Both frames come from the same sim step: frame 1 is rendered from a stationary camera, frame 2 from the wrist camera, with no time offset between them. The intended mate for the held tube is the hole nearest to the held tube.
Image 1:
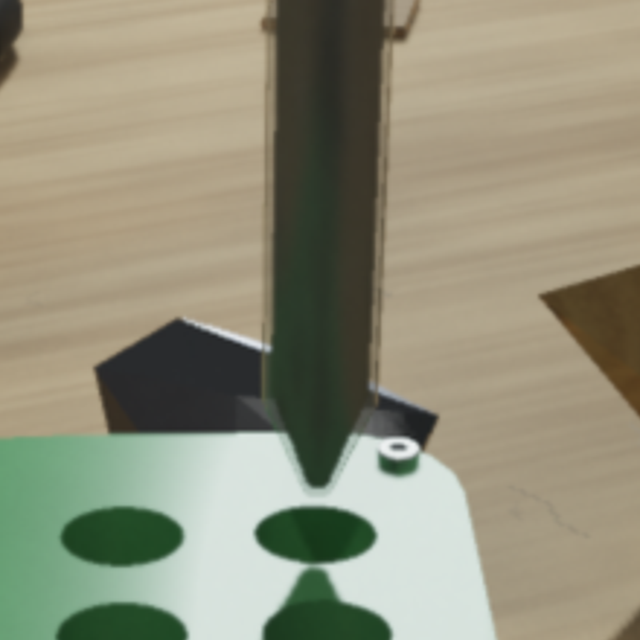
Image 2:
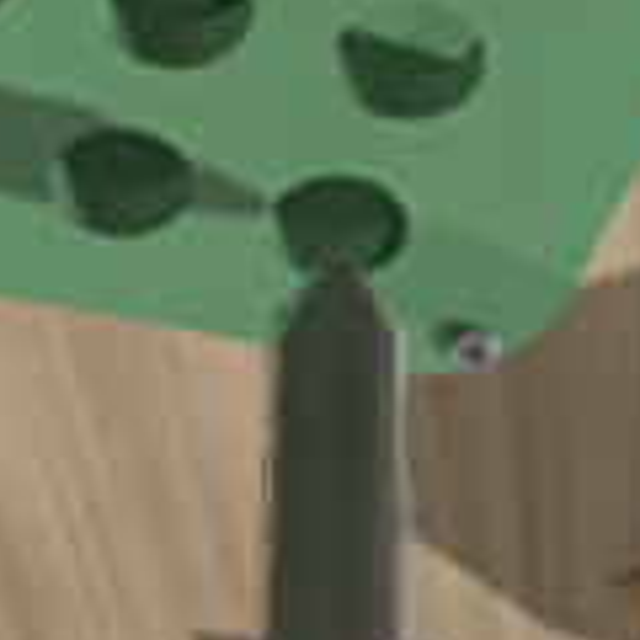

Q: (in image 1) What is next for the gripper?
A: It's lined up and straight, so push it straight in.
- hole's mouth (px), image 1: [315, 534]
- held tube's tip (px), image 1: [317, 491]
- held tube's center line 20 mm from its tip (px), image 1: [323, 278]
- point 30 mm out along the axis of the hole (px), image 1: [323, 211]
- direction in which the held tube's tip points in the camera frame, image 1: [-0.02, 0.80, 0.61]
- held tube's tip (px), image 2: [337, 262]
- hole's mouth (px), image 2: [337, 228]
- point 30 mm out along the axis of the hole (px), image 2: [336, 496]
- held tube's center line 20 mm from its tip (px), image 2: [334, 439]
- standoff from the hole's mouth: 4.2 mm
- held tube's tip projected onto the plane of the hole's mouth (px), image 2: [338, 229]
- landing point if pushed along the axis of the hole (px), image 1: [316, 533]
